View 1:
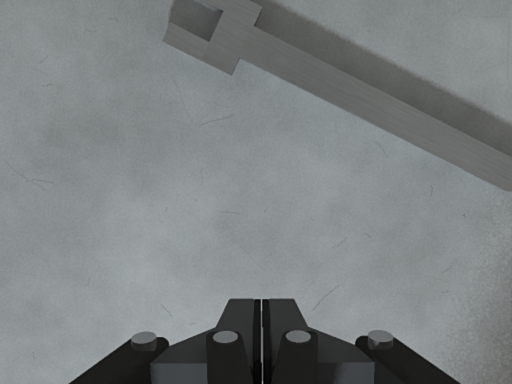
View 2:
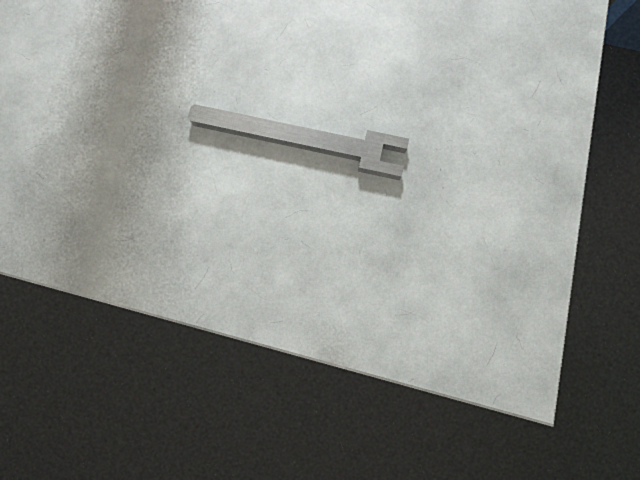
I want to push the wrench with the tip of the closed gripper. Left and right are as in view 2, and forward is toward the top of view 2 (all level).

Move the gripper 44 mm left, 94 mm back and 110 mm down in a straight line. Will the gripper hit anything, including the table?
No
